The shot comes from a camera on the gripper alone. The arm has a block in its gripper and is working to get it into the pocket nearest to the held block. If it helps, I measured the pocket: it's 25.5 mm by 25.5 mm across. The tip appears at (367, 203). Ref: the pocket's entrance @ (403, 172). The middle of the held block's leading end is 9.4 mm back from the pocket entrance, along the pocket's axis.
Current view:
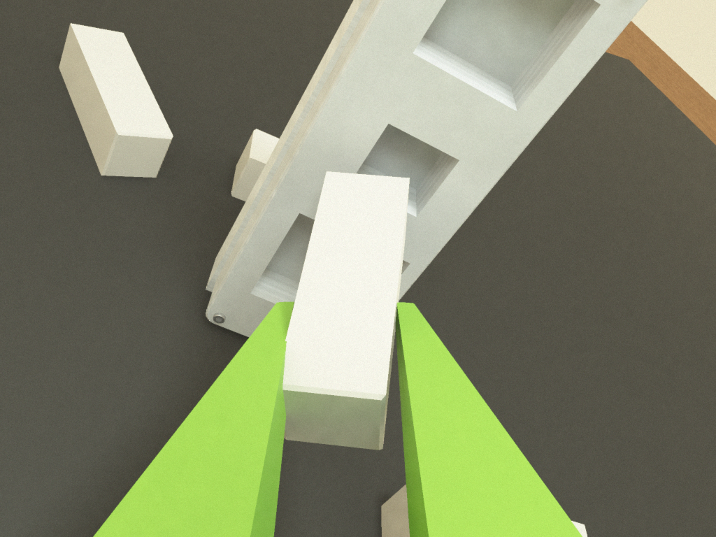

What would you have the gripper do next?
Tilt the block's tail end 3.9° right and 6.1° to the near side, pivoting on its tip. Twist it 27.7° clockwise, as seen from its tail end. Shift the block 0.0107 m right and 0.0059 m to the near side. Then slide it straight in.
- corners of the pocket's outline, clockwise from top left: (388, 123), (459, 160), (416, 216), (348, 184)
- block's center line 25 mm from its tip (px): (357, 261)
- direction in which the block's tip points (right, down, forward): [0.12, -0.72, 0.68]
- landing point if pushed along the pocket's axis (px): (369, 186)
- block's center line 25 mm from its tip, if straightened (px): (363, 255)
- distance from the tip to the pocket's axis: 0.0122 m
